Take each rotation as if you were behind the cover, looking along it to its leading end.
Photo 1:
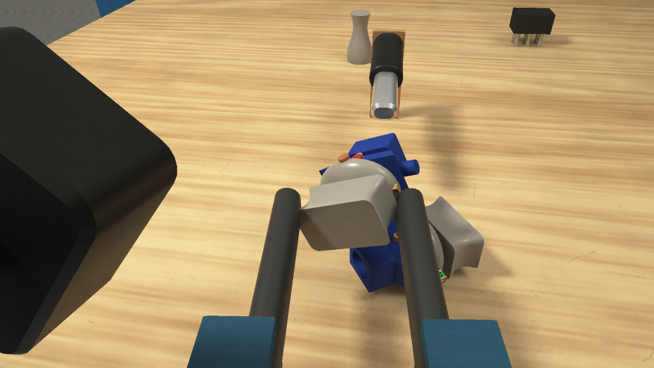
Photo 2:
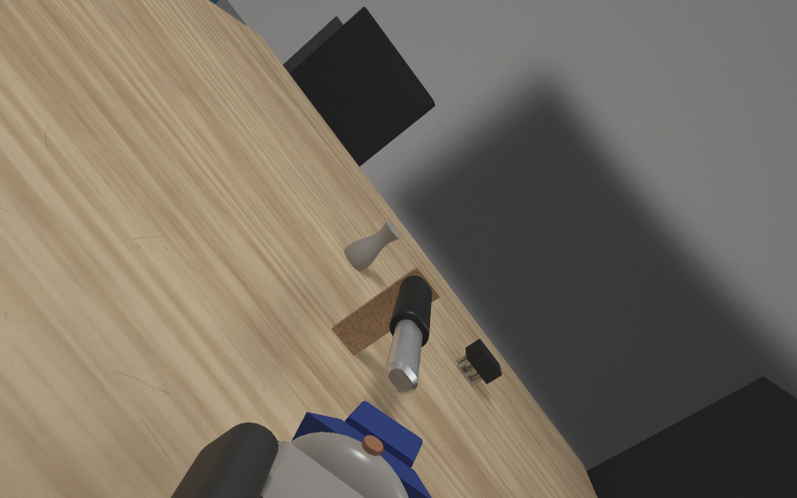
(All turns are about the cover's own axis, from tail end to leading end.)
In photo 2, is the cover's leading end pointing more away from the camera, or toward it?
away

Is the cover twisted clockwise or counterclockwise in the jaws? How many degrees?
26.1° counterclockwise

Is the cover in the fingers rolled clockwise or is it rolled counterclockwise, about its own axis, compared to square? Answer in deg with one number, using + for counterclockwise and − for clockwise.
26.1
